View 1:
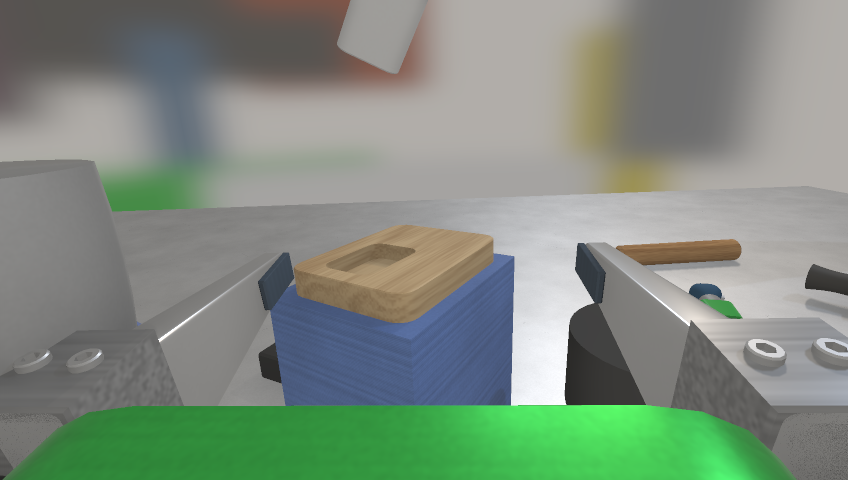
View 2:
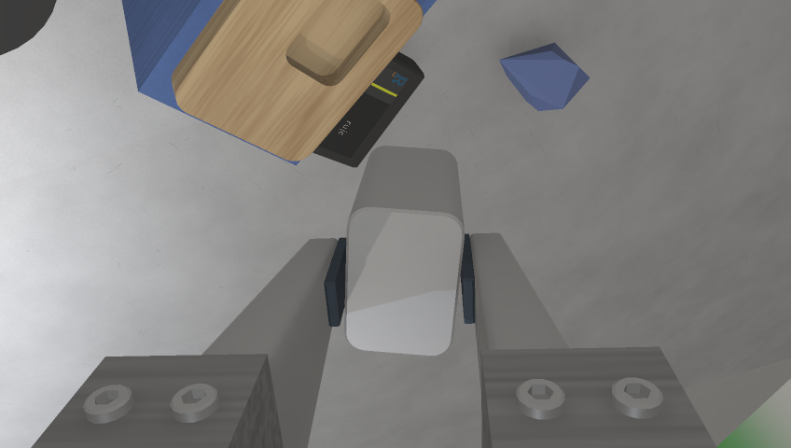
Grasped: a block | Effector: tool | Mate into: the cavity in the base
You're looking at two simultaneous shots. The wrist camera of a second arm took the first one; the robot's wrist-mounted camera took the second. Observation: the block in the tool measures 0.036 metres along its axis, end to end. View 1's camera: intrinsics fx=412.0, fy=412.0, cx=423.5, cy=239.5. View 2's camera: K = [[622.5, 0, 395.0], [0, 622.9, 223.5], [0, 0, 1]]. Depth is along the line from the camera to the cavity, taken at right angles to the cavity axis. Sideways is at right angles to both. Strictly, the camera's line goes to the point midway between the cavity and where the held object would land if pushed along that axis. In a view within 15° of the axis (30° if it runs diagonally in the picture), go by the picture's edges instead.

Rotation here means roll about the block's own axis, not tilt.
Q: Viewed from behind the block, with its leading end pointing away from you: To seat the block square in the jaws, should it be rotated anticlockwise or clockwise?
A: Anticlockwise
